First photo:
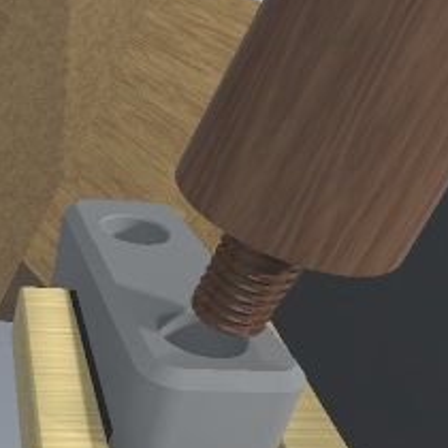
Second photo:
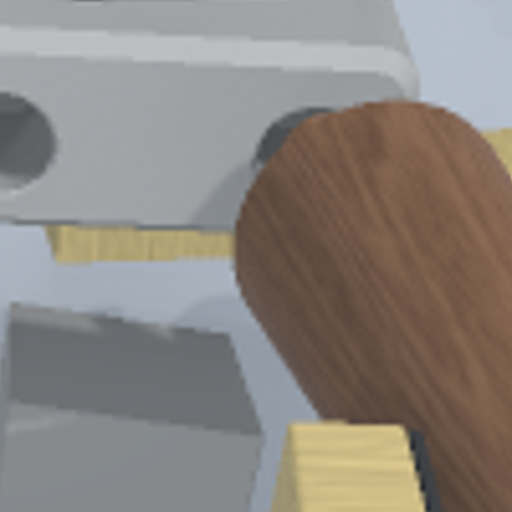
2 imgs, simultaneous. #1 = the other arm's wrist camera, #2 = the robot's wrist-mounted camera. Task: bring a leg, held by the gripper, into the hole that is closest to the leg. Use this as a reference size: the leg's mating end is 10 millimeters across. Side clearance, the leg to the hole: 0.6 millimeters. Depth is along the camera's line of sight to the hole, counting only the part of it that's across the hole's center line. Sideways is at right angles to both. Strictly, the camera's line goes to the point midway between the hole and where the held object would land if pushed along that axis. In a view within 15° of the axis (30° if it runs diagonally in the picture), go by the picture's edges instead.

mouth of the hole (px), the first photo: [201, 331]
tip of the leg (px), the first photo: [225, 314]
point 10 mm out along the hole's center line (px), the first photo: [222, 265]
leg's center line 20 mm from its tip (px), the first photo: [301, 179]
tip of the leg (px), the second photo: [322, 157]
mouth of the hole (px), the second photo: [311, 160]
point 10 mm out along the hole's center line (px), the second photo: [323, 214]
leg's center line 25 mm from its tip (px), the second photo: [401, 280]
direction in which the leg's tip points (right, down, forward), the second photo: [-0.20, -0.57, 0.80]
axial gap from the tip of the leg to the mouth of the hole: 0.003 m
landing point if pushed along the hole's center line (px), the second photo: [318, 141]
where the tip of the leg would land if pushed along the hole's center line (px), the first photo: [219, 334]
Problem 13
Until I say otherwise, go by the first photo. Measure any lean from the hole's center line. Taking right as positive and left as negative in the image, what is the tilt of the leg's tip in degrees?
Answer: -9°
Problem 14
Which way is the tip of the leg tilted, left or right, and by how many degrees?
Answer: Left, 9 degrees
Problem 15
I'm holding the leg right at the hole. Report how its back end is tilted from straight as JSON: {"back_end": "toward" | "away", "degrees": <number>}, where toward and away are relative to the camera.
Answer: {"back_end": "toward", "degrees": 4}
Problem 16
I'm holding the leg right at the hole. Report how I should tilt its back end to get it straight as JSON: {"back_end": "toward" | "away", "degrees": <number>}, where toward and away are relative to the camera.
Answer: {"back_end": "away", "degrees": 4}
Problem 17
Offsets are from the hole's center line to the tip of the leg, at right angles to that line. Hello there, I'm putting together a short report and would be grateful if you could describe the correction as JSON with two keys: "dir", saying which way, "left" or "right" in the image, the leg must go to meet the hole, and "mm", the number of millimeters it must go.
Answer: {"dir": "left", "mm": 2}
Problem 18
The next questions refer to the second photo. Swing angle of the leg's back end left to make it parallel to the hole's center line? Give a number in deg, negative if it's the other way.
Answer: +9
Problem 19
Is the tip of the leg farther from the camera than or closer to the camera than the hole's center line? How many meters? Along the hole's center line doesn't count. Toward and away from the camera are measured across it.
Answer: 0.002 m closer
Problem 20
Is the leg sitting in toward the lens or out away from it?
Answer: in
